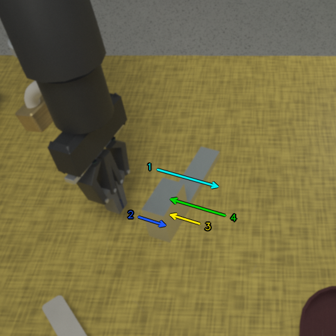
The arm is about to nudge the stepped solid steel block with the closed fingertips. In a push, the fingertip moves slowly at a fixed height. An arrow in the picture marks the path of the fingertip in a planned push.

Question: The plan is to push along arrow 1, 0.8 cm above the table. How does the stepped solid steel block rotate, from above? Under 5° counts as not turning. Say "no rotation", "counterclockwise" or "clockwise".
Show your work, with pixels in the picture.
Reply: The push goes from (157, 169) to (217, 186).
In the picture, it goes mostly right.
The center of mass is at (175, 199). Projected to the push's height, it's at (176, 205).
The push's line passes above the center of mass.
Pushing right, above the center of mass, turns it clockwise.
Answer: clockwise
